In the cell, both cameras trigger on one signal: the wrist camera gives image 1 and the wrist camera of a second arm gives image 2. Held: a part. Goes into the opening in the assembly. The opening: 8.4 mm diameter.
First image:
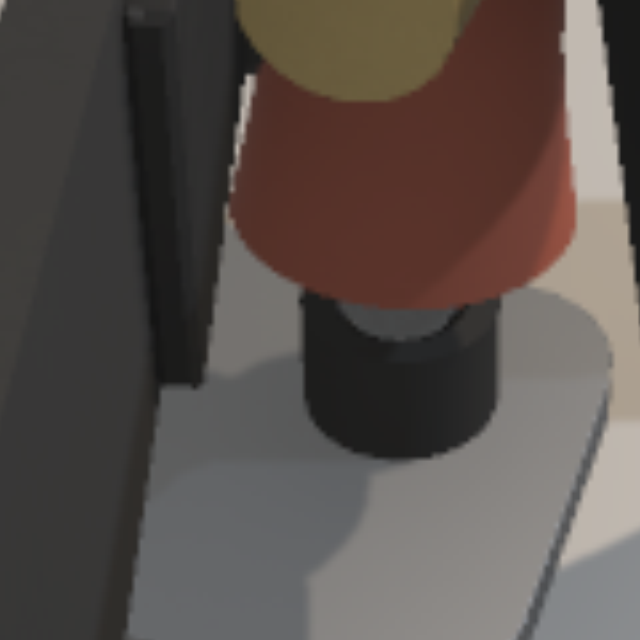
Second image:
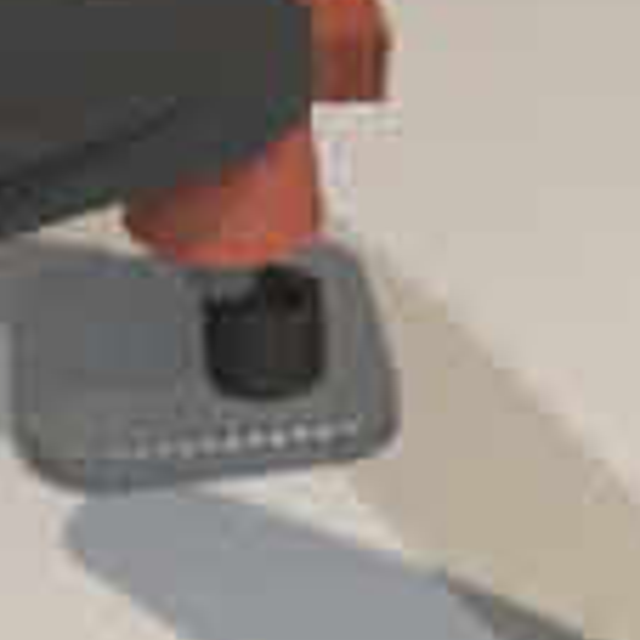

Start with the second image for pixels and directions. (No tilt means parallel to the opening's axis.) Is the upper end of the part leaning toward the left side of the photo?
No
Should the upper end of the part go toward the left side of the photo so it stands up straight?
Yes
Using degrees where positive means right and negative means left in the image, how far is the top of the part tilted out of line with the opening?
5°
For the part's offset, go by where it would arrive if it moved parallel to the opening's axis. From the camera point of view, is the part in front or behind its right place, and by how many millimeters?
In front, 1.5 mm
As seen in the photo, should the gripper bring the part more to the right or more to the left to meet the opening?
It should bring it more to the right.
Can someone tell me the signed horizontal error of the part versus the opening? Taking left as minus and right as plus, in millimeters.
-4.1 mm
